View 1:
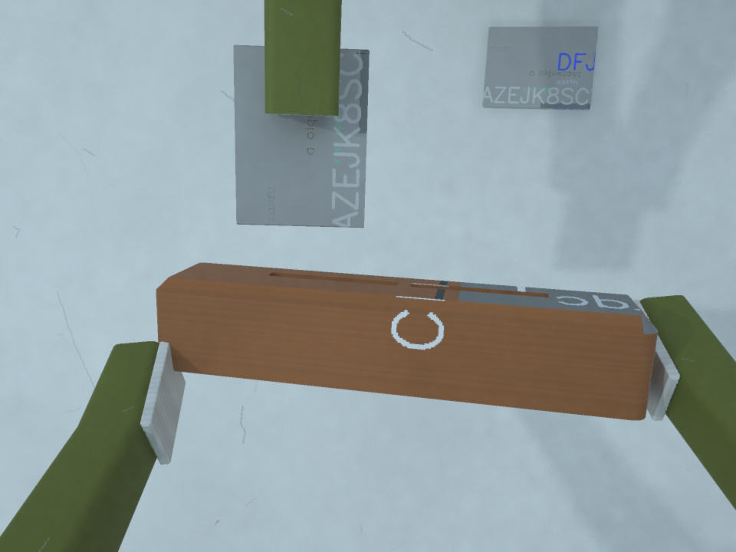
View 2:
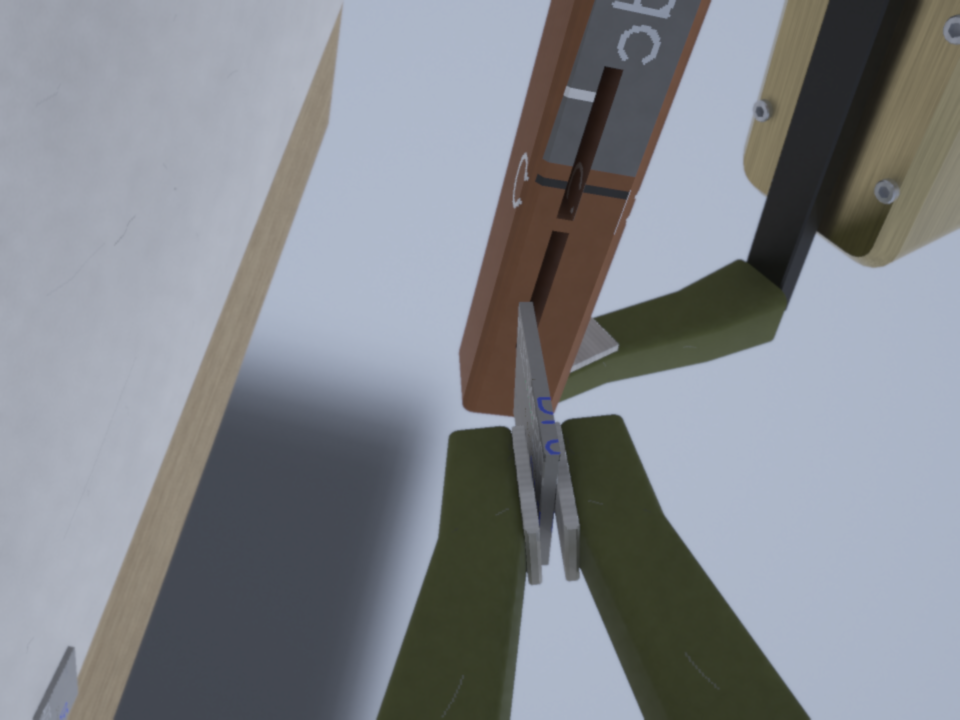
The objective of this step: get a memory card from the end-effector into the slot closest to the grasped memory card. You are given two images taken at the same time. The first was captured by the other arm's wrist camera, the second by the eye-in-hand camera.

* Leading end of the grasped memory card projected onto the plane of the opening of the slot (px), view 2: (516, 324)
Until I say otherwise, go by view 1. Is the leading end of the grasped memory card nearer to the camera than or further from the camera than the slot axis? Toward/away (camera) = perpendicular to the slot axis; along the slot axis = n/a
Further
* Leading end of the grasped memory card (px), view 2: (522, 359)
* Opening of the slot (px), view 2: (540, 293)
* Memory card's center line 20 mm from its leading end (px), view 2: (536, 448)
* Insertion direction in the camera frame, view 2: [-0.06, -0.65, 0.75]
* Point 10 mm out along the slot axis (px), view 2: (548, 331)
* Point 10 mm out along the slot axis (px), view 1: (334, 226)
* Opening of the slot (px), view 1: (332, 278)
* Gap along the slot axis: 9 mm
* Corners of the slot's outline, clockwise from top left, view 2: (552, 230), (569, 233), (530, 350), (514, 348)
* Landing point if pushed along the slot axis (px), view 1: (300, 273)
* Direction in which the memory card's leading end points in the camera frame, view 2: [-0.07, -0.65, 0.75]
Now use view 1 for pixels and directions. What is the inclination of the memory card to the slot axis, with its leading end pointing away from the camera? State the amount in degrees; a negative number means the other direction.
0
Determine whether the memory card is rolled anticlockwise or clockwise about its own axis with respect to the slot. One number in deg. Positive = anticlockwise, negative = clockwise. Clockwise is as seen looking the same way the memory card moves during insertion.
12
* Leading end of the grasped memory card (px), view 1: (300, 225)
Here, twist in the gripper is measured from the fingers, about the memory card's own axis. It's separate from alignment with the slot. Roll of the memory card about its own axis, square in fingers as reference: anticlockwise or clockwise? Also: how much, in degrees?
Clockwise, 5°
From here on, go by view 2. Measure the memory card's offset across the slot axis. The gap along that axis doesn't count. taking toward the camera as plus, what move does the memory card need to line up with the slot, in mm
+6 mm
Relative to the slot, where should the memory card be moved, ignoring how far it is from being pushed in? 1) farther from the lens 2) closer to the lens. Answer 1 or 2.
2
